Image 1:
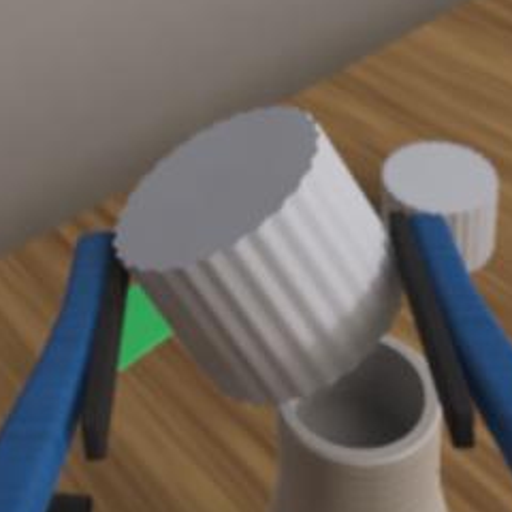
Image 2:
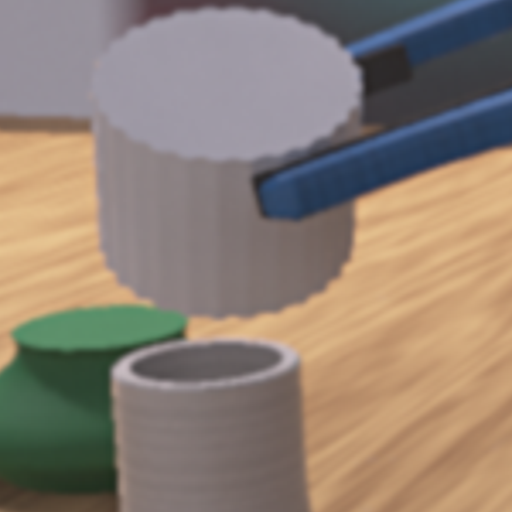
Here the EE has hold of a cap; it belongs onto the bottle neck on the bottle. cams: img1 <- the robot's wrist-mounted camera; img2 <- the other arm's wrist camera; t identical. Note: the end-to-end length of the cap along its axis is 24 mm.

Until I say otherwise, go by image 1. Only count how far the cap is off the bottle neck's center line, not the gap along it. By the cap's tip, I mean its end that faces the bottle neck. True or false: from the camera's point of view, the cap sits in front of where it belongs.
True
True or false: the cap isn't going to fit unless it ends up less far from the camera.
False
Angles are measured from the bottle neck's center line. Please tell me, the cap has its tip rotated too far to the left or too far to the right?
Too far to the right.
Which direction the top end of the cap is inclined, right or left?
It is inclined to the left.
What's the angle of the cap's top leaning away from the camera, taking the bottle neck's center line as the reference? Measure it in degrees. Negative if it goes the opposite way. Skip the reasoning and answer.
5.6
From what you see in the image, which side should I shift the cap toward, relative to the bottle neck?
The right
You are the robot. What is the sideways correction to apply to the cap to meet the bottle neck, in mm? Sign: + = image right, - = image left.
+7.4 mm
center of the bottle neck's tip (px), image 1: [355, 389]
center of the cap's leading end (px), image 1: [301, 311]
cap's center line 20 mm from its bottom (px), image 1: [228, 205]
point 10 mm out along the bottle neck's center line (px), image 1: [354, 342]
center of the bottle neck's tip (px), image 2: [207, 361]
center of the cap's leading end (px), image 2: [228, 236]
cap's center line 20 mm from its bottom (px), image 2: [227, 108]
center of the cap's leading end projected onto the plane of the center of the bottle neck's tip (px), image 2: [236, 373]
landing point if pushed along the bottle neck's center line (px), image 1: [305, 396]
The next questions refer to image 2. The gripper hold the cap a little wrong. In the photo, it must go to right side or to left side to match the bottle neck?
Left side
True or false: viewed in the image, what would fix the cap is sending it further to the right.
False
